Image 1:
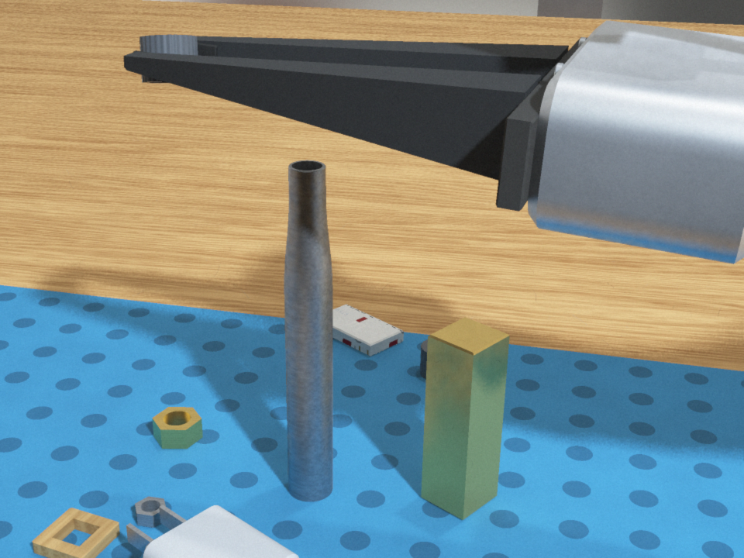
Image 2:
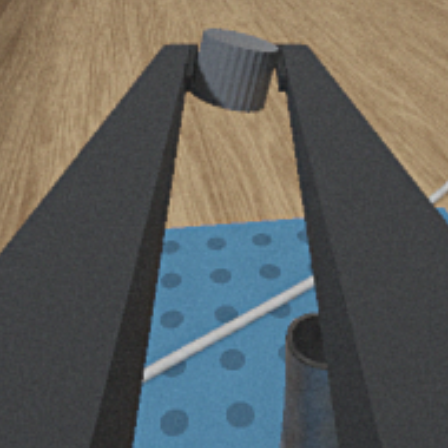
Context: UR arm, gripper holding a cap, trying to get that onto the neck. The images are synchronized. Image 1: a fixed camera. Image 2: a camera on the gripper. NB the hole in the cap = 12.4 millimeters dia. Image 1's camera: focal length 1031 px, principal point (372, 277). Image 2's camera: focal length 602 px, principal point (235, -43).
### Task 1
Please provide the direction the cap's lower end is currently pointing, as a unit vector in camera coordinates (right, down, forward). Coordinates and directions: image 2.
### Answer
[-0.24, 0.97, 0.06]
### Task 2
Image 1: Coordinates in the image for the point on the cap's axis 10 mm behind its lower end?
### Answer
(168, 46)
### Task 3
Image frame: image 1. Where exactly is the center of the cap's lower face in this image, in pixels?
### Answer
(170, 82)
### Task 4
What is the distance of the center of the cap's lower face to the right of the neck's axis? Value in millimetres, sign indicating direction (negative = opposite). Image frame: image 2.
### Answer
-18
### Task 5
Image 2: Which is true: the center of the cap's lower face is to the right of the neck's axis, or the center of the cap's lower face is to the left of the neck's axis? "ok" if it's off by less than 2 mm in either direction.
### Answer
left
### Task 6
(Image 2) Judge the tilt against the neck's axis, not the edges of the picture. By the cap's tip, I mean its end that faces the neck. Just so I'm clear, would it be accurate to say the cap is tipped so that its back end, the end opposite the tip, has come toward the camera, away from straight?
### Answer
No
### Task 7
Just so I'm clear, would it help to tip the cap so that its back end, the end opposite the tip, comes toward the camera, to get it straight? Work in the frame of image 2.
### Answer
Yes
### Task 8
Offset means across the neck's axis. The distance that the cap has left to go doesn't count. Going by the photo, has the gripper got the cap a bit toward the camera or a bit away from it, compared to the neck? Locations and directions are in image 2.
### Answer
A bit away from the camera, 35 mm.
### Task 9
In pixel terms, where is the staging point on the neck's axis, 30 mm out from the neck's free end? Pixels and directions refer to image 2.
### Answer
(326, 169)
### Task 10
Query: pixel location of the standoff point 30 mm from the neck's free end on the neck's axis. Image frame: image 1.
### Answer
(306, 67)
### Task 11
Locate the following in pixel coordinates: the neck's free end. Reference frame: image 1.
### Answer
(307, 165)
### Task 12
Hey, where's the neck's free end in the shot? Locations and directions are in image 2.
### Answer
(321, 338)
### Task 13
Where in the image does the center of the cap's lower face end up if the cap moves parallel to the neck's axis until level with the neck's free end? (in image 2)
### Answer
(227, 206)
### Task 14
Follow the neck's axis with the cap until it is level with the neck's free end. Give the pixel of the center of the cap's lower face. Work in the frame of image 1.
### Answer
(176, 166)
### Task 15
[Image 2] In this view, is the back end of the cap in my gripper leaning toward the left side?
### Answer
No
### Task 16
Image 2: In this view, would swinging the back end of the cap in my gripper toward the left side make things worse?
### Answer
No
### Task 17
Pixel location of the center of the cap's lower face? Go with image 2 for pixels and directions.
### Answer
(227, 97)
